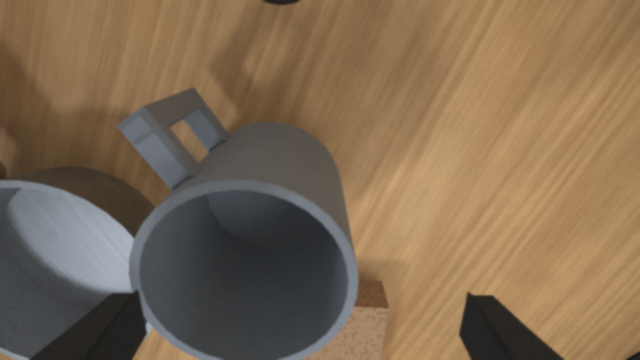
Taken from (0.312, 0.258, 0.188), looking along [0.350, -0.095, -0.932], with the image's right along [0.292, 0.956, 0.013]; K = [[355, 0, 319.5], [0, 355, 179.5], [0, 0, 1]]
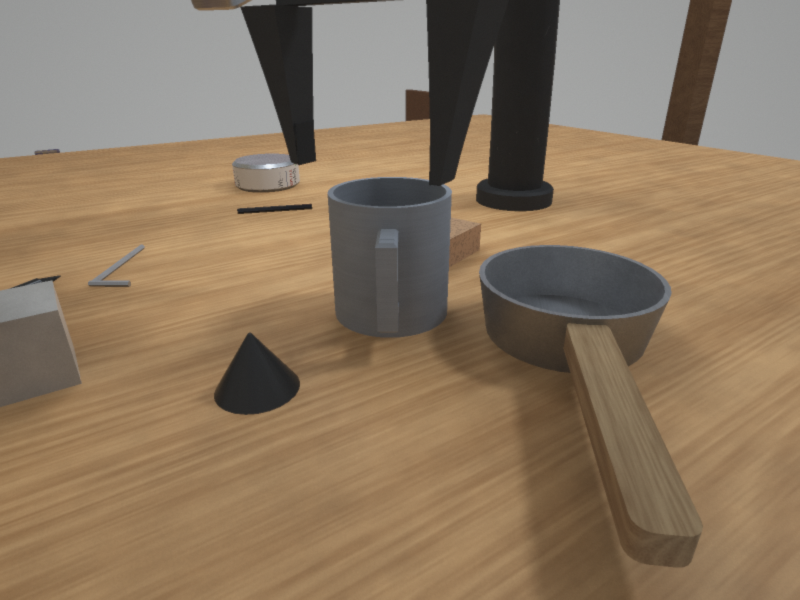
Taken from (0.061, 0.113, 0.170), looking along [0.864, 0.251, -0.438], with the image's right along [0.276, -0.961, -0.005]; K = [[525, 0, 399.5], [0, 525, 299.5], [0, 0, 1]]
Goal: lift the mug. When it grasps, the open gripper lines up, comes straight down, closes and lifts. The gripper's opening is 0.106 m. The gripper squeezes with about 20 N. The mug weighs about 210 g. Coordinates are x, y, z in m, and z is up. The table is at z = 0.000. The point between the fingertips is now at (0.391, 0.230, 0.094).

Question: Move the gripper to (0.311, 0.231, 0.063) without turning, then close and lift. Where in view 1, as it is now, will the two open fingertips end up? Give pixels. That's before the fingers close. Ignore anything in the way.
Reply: (77, 63) and (394, 68)

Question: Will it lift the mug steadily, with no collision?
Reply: No
